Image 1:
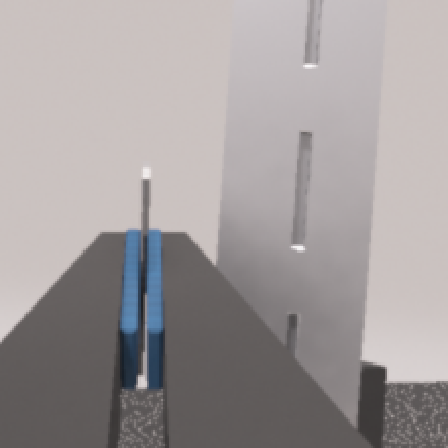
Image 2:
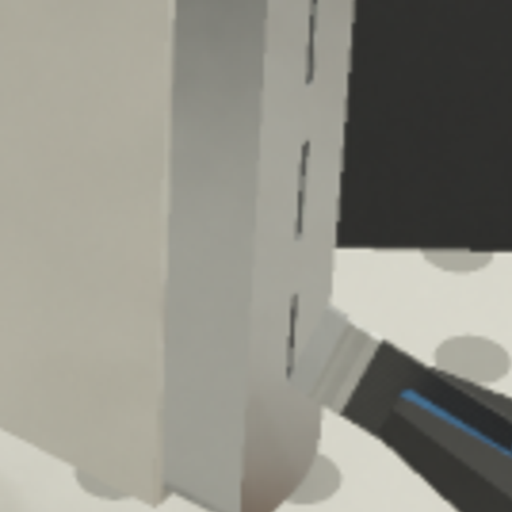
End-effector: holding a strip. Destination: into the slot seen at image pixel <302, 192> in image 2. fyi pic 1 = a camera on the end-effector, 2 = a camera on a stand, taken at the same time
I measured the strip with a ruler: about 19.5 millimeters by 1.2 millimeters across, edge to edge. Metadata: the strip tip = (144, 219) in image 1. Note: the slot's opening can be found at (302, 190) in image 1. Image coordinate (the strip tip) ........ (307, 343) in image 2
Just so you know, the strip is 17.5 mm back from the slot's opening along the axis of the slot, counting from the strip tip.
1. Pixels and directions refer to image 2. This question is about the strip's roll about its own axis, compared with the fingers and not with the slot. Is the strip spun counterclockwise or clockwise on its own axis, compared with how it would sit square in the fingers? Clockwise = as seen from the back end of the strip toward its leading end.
clockwise
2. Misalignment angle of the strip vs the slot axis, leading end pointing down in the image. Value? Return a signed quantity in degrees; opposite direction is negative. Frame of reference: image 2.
-8
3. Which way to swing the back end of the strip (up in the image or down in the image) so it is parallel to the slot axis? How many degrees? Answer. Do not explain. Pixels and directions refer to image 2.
up, 8 degrees
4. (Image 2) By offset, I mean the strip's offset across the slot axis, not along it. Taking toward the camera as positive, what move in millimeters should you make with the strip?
-13.7 mm
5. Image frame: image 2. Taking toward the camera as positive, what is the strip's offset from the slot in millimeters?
13.7 mm
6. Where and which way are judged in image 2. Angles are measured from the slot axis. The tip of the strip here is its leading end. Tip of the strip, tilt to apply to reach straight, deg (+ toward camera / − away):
-19°
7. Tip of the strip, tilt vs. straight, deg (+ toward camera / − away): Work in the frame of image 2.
19°
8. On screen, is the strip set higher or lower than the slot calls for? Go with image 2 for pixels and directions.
lower
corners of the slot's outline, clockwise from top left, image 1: (301, 132), (311, 132), (303, 247), (293, 246)
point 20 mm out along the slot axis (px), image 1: (304, 185)
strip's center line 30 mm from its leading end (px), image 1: (143, 290)
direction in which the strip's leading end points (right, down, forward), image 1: [0.00, -0.34, 0.94]
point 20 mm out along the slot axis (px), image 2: (406, 237)
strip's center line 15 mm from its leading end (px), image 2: (388, 394)
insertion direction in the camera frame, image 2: [-0.79, -0.36, 0.50]
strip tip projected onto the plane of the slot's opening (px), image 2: (215, 301)
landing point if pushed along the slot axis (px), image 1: (157, 220)
